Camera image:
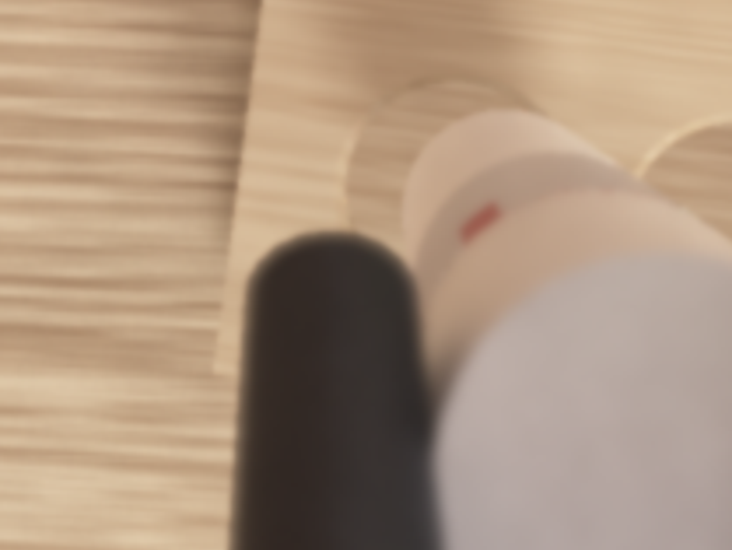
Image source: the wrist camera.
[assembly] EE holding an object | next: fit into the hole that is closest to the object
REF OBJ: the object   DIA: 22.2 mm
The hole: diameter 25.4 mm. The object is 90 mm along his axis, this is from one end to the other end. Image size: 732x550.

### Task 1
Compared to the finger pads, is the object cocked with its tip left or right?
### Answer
right
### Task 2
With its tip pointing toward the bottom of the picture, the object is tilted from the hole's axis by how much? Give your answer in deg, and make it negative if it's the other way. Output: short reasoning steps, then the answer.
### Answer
Tip at [505, 212]
50 mm back along its center line: [564, 310]
If it were straight, that would be at [587, 357]
The difference has a component of 45.7 px toward the top of the picture
At about 13.57 px/mm, that's 45.7 / 13.57 = 3.4 mm
Its tail end leans asin(3.4 / 50) = 4° that way, so its tip points toward the bottom of the picture
=> 4
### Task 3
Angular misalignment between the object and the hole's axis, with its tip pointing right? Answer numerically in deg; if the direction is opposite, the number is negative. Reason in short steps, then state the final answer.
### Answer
Tip at [505, 212]
50 mm back along its center line: [564, 310]
If it were straight, that would be at [587, 357]
The difference has a component of 21.8 px left
At about 13.75 px/mm, that's 21.8 / 13.75 = 1.6 mm
Its tail end leans asin(1.6 / 50) = 2° that way, so its tip points right
=> 2
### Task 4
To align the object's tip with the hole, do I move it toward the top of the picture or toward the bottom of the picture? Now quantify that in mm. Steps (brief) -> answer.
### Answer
Tip at [505, 212], hole at [455, 194]
Gap along the axis ≈ 10.8 mm
Pushed straight in, it lands at [494, 192]
Its miss has a component of 1.8 px toward the top of the picture
Scale that way ≈ 8.69 px/mm
Offset = 1.8 / 8.69 = 0.2 mm
=> down, 0.2 mm
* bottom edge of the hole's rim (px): [455, 304]
